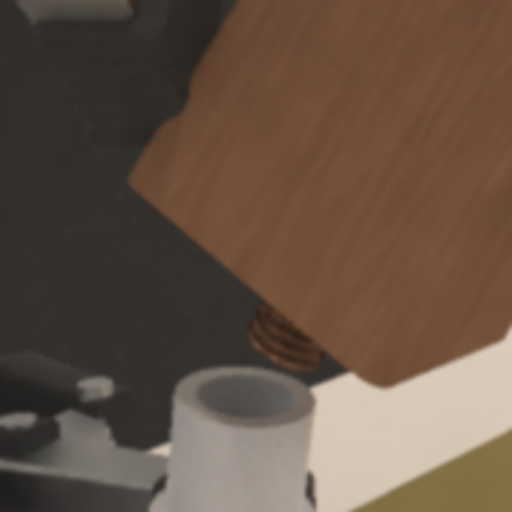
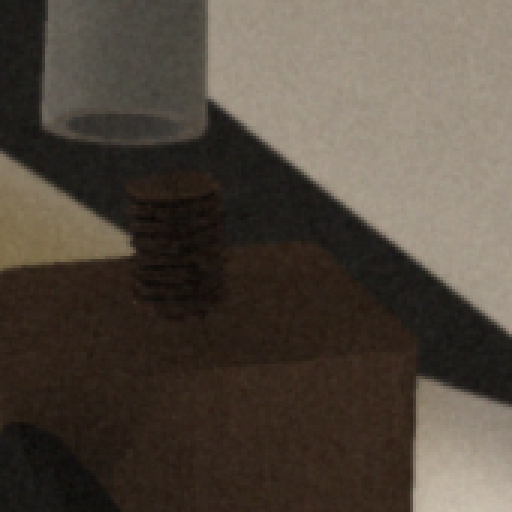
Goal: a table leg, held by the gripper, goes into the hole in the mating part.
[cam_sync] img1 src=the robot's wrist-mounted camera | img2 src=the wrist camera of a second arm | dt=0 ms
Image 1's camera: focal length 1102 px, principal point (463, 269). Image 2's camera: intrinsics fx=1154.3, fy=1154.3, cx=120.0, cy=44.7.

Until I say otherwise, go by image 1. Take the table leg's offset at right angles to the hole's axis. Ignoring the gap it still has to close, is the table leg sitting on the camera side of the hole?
No
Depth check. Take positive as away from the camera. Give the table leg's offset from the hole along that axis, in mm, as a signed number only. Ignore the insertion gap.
+3.1
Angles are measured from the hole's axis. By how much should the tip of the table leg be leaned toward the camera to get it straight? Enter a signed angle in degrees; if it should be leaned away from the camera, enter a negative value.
5°
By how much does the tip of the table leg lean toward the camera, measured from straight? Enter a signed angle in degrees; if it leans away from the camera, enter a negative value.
-5°
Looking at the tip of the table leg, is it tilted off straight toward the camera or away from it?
Away
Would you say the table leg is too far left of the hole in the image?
No
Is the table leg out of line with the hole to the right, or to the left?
right
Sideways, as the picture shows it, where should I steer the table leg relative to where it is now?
Further left
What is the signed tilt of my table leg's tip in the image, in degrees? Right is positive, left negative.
-22°
